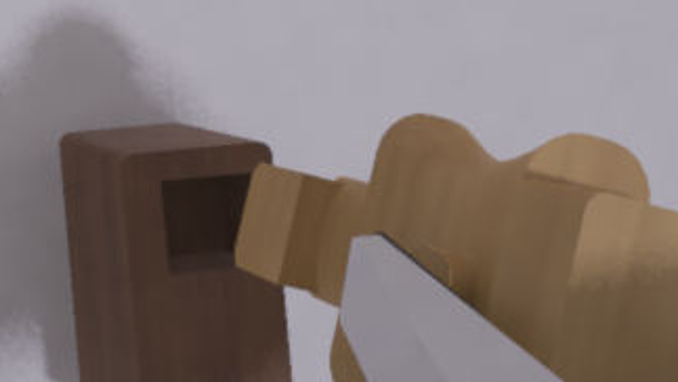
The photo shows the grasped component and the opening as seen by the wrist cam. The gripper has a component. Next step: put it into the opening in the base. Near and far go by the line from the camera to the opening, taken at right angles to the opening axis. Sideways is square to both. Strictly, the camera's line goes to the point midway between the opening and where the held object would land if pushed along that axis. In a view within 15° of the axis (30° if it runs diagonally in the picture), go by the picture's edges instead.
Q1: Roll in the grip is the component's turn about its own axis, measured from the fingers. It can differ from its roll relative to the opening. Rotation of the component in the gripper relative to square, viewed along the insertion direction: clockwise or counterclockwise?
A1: Clockwise
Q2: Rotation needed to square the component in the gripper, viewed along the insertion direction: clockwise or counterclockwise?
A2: Counterclockwise
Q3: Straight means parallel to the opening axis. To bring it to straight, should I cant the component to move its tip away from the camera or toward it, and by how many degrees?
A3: Tip away from the camera, 4°
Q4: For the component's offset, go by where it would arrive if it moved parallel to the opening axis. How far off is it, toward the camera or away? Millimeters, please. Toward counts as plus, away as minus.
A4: -2.3 mm
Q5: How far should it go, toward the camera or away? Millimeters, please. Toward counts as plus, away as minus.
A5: +2.3 mm
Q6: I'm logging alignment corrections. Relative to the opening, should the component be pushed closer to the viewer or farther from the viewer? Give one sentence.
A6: It should be pushed closer to the viewer.
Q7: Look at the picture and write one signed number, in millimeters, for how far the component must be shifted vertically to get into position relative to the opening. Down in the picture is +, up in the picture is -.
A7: +6.3 mm
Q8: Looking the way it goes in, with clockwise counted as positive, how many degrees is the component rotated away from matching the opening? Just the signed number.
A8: +19
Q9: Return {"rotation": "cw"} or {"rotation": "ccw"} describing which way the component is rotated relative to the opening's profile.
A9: {"rotation": "cw"}
